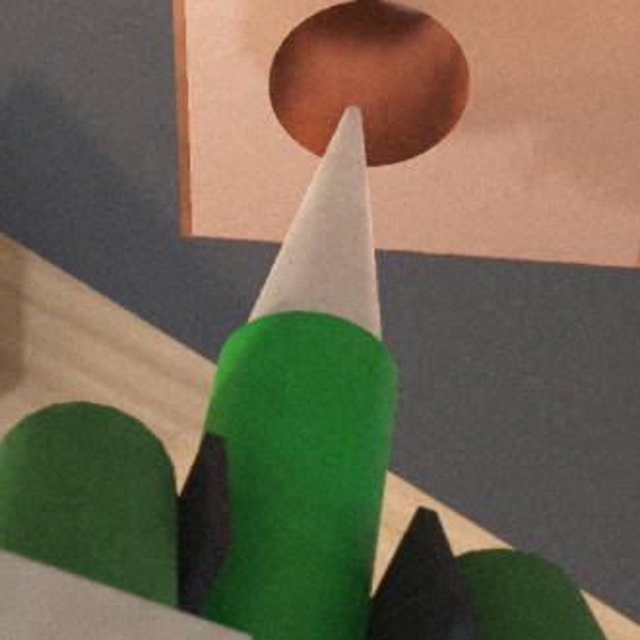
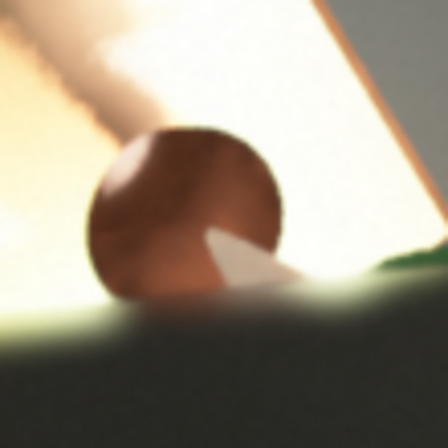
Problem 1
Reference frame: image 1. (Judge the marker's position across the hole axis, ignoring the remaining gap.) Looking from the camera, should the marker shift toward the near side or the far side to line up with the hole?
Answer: Near side
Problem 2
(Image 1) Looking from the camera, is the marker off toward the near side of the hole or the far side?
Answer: Far side
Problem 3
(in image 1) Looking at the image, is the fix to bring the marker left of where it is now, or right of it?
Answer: The fix is to bring it right.
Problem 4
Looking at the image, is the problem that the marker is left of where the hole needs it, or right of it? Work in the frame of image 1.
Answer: It's left of it.
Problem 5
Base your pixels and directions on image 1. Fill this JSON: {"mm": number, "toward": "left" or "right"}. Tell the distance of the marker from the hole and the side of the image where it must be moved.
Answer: {"mm": 1, "toward": "right"}
